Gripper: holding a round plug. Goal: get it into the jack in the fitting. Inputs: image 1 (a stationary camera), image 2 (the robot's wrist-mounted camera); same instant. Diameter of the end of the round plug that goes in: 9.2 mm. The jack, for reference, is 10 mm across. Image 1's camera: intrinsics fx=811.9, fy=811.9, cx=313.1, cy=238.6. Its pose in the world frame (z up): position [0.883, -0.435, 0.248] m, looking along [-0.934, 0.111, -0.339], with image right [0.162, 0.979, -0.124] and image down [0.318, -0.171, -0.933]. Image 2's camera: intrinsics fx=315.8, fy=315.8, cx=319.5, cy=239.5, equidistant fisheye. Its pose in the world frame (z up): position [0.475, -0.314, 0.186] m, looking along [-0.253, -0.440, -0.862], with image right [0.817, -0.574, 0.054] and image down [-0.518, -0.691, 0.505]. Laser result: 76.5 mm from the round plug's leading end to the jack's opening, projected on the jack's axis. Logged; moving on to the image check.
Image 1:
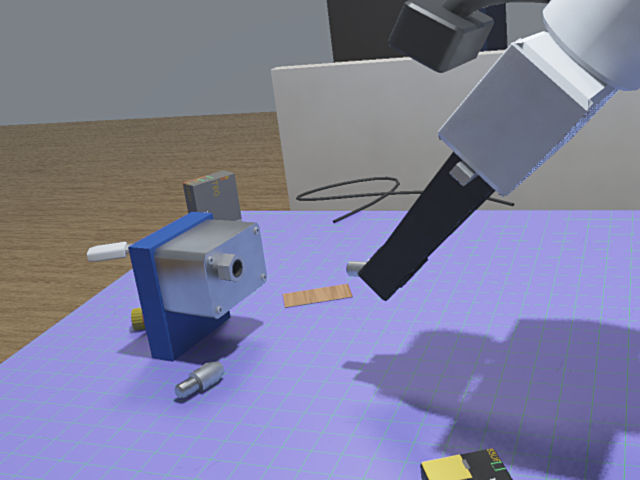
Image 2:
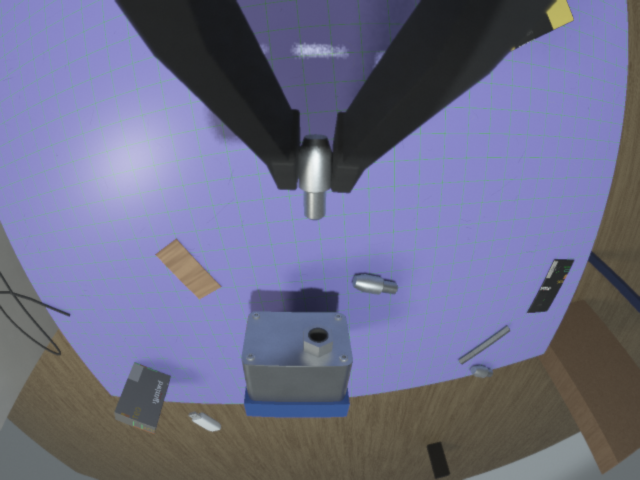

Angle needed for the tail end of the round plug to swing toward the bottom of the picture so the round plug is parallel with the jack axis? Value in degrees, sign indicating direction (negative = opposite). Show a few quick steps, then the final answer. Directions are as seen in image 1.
Tip at [348, 268]
10 mm back along its center line: [363, 269]
If it were straight, that would be at [363, 269]
The difference has a component of 0.6 px toward the top of the picture
At about 1.71 px/mm, that's 0.6 / 1.71 = 0.4 mm
Its tail end leans asin(0.4 / 10) = 2° that way, so its tip points toward the bottom of the picture
Answer: 2

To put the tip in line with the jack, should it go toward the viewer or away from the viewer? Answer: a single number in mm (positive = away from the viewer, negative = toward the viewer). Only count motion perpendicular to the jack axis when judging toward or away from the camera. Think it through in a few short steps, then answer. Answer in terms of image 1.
Image 1: tip at [348, 268], jack at [237, 268]
Image 2: tip at [314, 216], jack at [318, 335]
Let g be the gap along the axis, d the offset away from image 1's camera, and s the offset downward in image 1
s ≈ -6.3 mm
In image 1 it looks 64.9 mm out along the axis: 0.82 g + 0.57 d = 64.9
In image 2 it looks -5.5 mm across the axis (right is positive): -0.94 d + 0.33 s = -5.5
Solving: g = 76.6 mm, d = 3.6 mm
Answer: -3.6

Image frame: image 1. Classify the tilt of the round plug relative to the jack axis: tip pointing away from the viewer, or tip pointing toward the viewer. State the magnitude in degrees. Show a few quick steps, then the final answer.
If it were straight, the round plug would be seen about 63° from end-on
It's seen about 65° from end-on
Its tail end leans 65 - 63 = 2° away from the viewer, so its tip points toward the viewer
Answer: 2° toward

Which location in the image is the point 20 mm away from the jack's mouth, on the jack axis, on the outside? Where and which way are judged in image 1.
[263, 270]

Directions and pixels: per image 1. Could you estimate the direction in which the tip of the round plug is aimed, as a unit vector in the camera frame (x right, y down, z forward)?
[-0.88, -0.03, 0.47]

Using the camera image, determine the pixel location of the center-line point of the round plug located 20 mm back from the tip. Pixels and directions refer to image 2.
[315, 171]

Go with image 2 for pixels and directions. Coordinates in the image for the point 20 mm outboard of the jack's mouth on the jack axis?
[320, 309]

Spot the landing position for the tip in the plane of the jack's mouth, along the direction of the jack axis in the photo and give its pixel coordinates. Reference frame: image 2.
[308, 340]

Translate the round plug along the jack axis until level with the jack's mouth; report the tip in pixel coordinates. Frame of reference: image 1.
[241, 258]

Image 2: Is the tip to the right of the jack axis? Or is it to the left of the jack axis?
left

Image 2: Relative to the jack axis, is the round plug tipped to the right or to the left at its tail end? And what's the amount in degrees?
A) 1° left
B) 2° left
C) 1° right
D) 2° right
B

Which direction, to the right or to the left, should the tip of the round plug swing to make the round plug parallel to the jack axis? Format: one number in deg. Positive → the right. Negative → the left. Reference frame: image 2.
-2

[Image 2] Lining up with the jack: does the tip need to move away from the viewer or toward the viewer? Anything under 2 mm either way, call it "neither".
away

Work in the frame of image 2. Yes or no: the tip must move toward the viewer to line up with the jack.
no
